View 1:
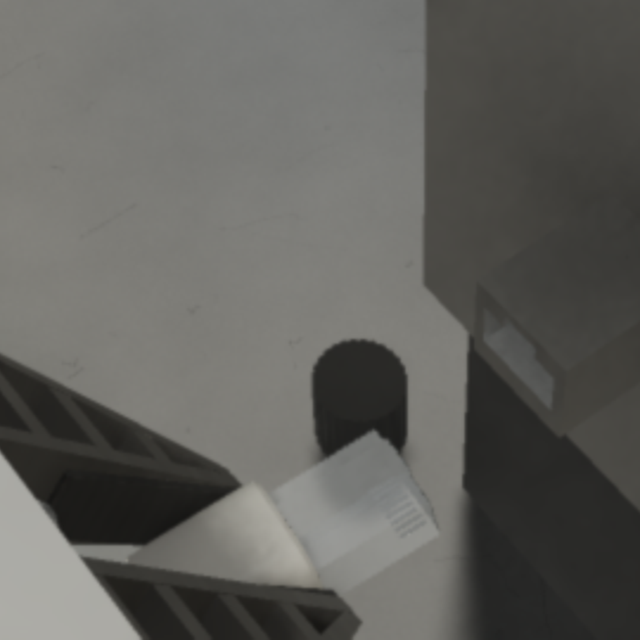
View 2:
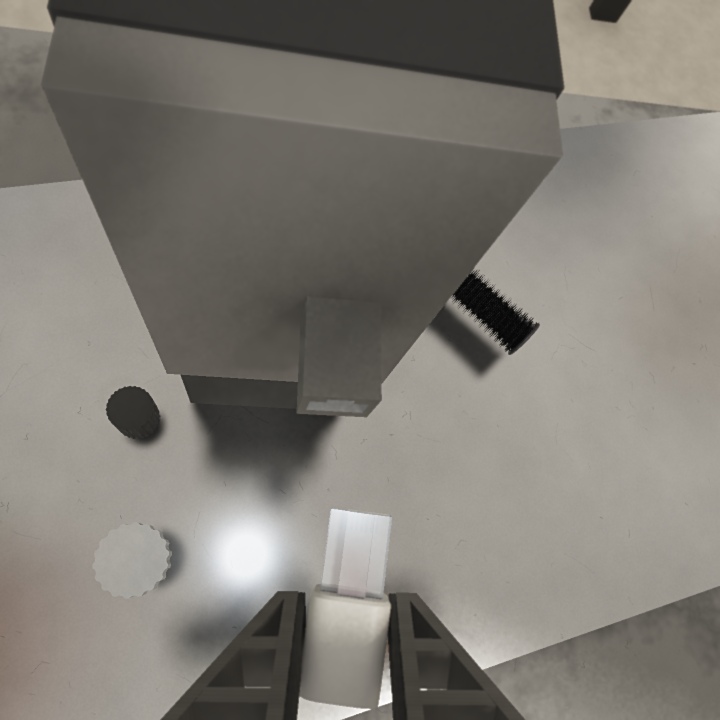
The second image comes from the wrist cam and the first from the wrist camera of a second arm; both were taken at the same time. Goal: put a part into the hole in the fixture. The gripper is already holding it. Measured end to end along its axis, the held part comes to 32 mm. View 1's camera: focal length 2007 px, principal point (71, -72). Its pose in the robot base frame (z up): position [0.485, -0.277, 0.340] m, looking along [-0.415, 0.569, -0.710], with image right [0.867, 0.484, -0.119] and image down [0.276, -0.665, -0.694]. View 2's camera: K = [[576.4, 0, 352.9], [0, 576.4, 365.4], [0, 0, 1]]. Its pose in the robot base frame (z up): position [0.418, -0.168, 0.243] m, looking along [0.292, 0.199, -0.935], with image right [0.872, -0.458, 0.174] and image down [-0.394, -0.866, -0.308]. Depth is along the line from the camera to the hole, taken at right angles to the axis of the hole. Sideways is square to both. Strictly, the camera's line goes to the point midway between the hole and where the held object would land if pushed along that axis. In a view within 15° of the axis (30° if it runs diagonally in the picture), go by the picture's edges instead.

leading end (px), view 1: (408, 480)
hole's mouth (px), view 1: (517, 359)
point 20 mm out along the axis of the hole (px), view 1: (384, 448)
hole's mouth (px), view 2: (337, 407)
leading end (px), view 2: (361, 511)
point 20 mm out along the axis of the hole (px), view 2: (334, 507)
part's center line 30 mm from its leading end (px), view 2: (340, 678)
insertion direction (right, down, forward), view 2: [0.01, -0.95, 0.31]
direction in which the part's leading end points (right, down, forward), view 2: [0.13, -0.97, 0.22]
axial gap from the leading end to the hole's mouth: 20.7 mm
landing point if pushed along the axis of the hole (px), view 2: (362, 407)
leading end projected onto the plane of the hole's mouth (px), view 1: (547, 385)

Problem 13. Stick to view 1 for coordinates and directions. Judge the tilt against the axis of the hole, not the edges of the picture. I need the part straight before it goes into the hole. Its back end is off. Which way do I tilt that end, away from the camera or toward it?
Toward the camera.

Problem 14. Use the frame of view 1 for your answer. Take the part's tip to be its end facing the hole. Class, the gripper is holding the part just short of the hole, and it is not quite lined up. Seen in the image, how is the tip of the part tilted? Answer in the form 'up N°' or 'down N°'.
down 3°

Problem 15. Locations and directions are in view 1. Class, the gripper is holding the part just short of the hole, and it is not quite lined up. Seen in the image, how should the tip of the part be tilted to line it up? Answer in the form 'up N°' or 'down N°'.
up 3°

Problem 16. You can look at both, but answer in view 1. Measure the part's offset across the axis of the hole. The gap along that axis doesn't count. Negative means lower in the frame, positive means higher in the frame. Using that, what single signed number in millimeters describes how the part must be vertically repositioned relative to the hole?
+4.3 mm

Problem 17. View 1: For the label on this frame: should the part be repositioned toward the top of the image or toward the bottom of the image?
Top

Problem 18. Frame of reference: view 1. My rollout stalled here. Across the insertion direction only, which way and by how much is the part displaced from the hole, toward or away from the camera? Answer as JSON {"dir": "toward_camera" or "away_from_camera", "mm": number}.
{"dir": "toward_camera", "mm": 2.8}

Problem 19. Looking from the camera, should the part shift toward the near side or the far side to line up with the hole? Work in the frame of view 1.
Far side

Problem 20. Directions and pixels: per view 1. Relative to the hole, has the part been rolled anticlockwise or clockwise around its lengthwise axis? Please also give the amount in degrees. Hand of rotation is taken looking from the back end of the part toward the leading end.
anticlockwise, 9 degrees

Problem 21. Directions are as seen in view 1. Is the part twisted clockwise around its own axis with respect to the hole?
no

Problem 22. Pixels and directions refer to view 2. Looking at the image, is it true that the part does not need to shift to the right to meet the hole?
Yes
